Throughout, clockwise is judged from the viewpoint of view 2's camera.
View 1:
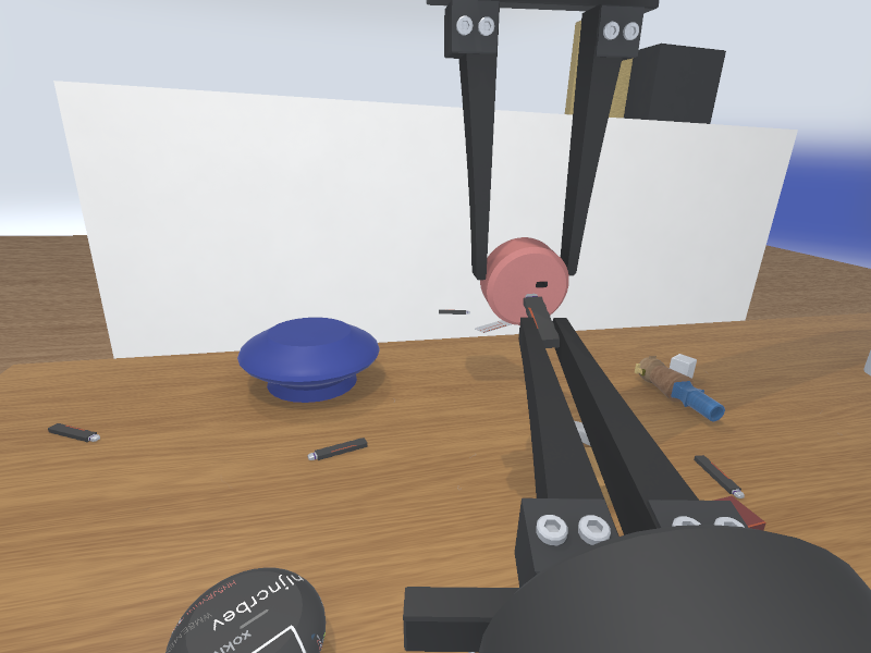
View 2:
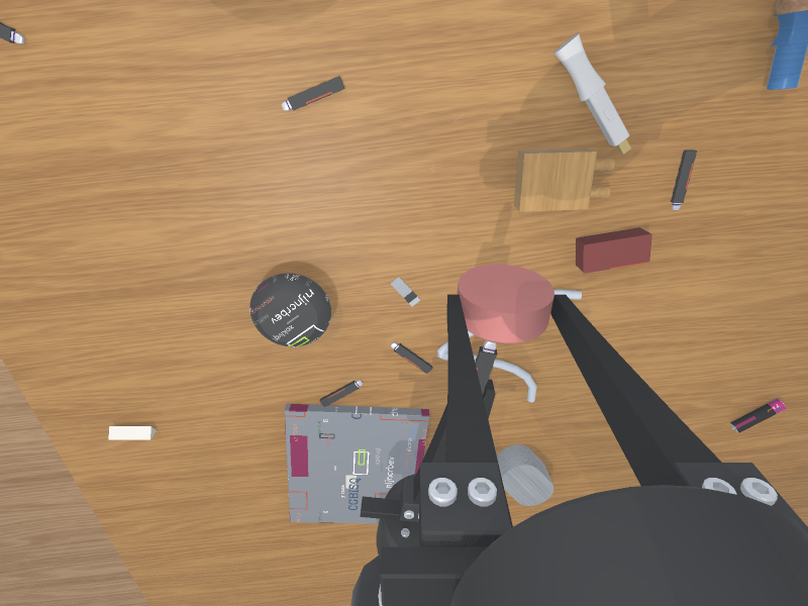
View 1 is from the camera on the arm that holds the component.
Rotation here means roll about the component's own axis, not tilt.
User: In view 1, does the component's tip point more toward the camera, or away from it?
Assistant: Away
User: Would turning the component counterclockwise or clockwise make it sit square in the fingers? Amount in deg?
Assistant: Counterclockwise, 6 degrees
